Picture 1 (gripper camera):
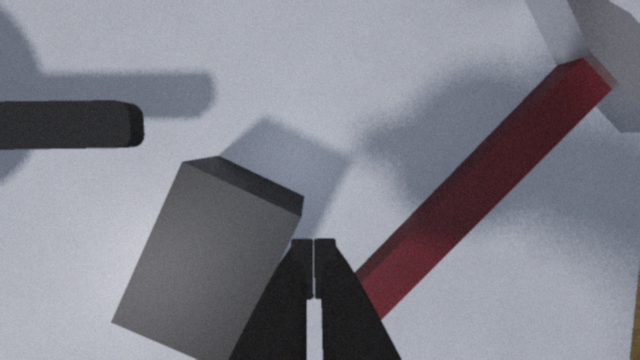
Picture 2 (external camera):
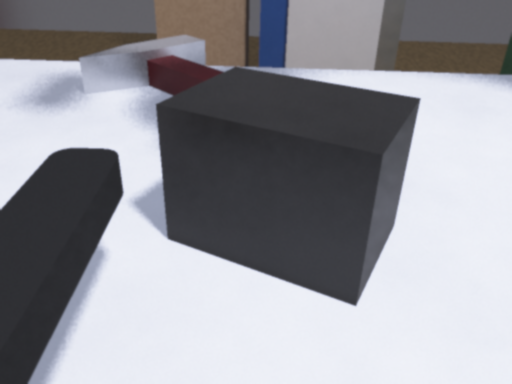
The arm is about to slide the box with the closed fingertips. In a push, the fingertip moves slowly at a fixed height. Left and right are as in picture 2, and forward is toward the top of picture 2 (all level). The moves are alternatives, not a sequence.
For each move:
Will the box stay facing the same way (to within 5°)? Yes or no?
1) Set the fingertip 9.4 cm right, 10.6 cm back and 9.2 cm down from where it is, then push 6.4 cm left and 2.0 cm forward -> No
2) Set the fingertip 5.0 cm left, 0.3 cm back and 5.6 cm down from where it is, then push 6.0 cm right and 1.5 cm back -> No
